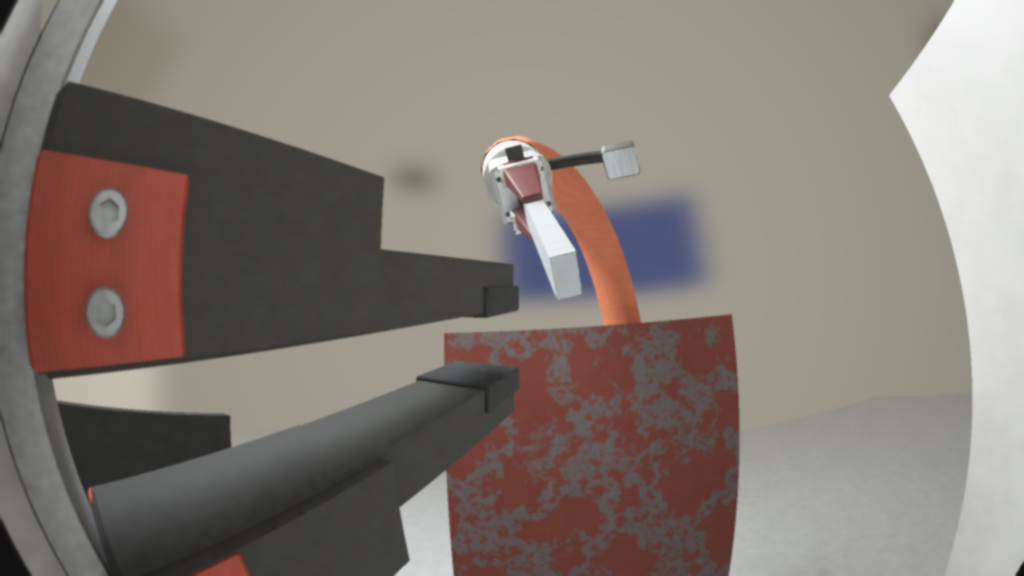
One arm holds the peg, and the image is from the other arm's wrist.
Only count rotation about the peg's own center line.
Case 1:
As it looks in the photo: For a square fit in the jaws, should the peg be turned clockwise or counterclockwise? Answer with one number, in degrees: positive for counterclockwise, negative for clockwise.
2
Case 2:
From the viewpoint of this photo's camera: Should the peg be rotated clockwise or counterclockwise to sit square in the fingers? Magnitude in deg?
counterclockwise, 2°
